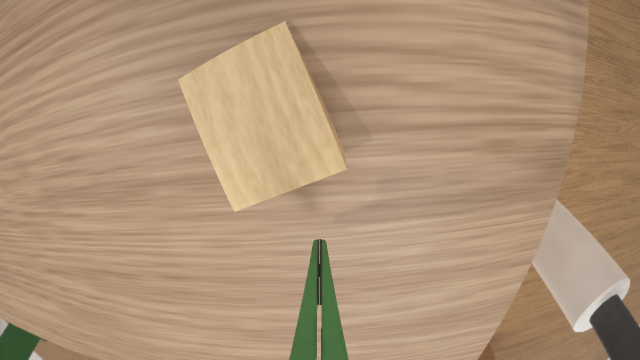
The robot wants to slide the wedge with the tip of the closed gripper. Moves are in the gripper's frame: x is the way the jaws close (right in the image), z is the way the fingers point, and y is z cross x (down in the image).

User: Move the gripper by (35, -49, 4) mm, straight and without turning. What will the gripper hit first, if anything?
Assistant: Nothing

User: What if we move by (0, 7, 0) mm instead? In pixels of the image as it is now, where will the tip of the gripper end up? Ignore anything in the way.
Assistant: (319, 252)
